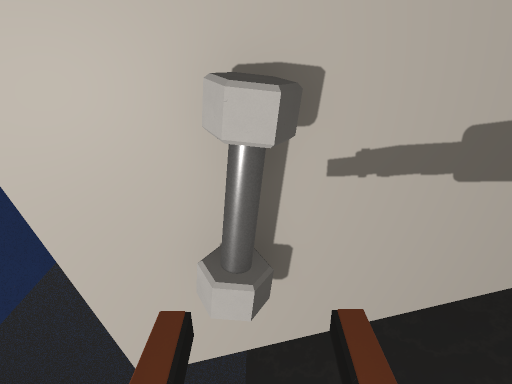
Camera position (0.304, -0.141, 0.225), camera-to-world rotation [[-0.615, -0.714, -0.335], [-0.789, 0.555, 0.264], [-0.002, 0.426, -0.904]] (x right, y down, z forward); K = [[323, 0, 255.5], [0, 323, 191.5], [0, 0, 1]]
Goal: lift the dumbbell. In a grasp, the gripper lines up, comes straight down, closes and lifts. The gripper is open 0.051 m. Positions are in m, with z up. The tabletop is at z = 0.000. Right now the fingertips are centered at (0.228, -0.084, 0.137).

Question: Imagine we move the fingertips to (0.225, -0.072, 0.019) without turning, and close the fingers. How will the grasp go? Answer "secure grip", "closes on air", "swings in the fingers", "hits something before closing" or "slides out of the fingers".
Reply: secure grip

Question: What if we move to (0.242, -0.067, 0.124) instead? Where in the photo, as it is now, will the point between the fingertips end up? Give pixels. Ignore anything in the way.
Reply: (206, 294)

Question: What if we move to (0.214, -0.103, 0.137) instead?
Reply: (325, 319)
